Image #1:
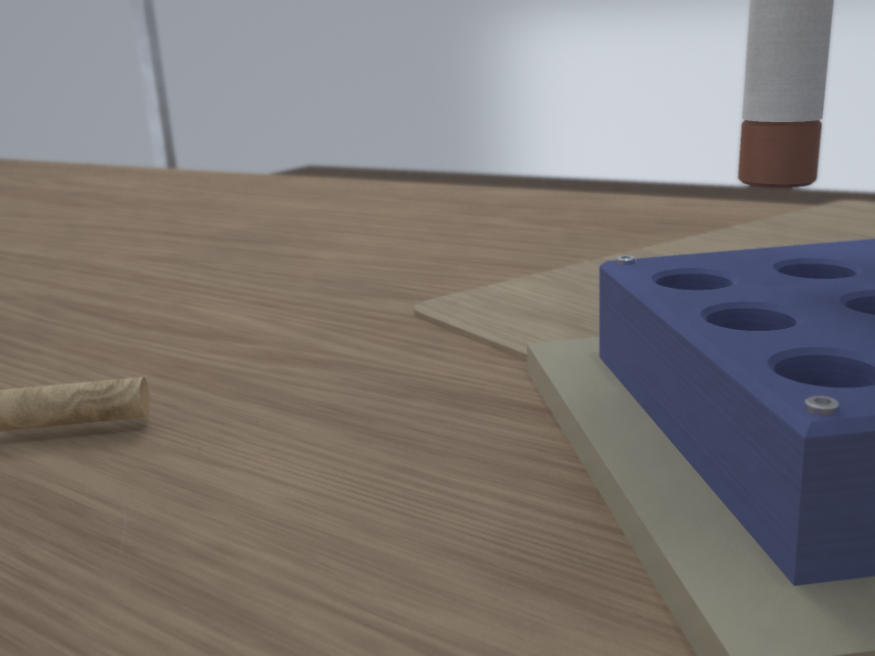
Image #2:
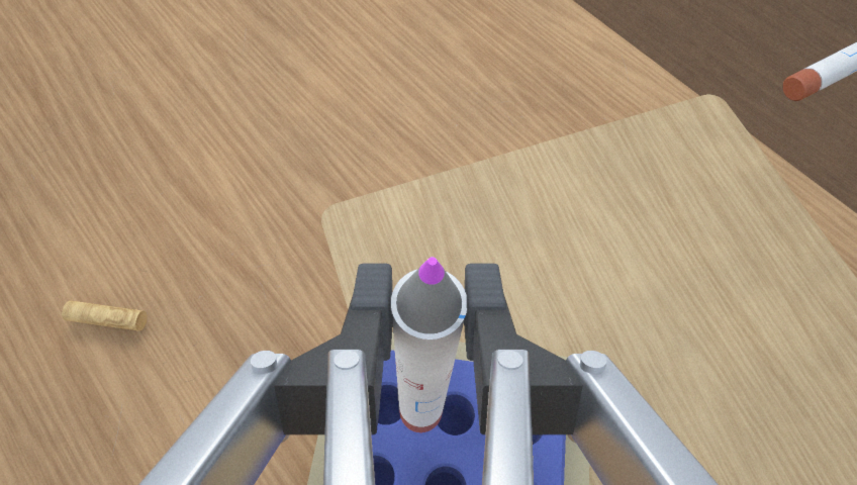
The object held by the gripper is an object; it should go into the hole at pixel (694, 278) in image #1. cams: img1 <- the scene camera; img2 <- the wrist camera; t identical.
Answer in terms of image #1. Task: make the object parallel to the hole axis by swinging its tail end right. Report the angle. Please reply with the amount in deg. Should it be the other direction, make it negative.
-1
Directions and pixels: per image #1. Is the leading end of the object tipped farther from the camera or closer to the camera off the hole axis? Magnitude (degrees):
Closer, 1 degree
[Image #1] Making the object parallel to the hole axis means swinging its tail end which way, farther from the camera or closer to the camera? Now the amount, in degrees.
Closer, 1 degree
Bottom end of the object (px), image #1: (776, 182)
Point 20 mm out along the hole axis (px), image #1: (696, 195)
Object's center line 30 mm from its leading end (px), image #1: (787, 45)
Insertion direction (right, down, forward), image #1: [0.06, 0.95, 0.30]
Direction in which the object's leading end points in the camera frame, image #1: [0.03, 0.95, 0.30]
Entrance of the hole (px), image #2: (386, 404)
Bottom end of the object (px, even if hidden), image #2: (420, 411)
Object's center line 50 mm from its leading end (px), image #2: (423, 381)
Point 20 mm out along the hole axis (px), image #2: (383, 393)
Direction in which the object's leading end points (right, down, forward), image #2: [-0.03, 0.45, 0.89]
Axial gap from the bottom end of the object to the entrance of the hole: 23 mm
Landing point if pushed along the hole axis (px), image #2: (421, 421)
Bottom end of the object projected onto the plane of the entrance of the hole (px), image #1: (770, 278)
